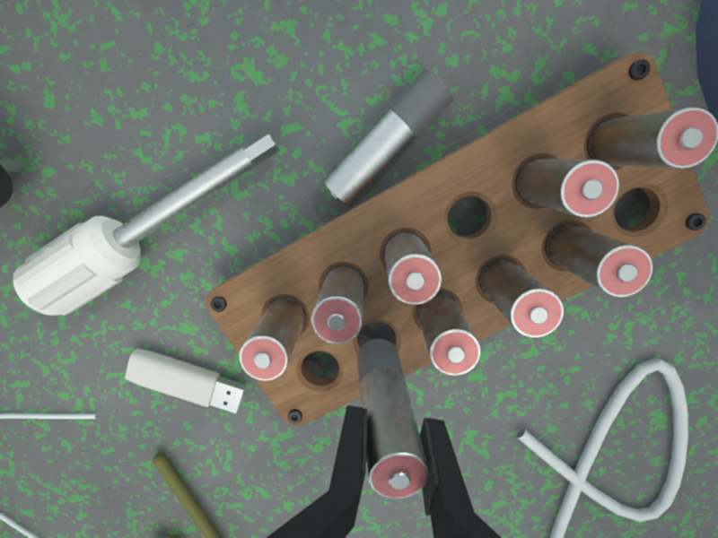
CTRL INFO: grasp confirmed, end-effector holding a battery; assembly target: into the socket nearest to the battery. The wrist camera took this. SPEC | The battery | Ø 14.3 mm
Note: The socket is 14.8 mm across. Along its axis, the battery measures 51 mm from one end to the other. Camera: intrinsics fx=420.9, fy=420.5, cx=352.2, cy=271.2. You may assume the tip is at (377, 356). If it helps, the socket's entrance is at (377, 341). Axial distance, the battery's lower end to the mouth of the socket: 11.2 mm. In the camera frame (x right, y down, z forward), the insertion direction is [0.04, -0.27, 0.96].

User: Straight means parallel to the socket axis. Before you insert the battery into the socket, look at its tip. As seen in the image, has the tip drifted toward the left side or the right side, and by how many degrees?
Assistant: The left side, 4 degrees

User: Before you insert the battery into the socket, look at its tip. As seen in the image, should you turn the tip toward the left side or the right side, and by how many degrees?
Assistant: The right side, 4 degrees

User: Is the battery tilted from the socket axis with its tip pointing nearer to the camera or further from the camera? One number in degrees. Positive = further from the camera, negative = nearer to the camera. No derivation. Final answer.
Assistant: -7

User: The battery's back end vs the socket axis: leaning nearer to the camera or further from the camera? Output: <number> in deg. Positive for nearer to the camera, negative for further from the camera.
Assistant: -7
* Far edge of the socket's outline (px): (377, 360)
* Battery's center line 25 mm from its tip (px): (386, 405)
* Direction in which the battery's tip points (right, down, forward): [-0.05, -0.38, 0.92]
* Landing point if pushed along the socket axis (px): (376, 342)
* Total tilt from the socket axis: 8 degrees
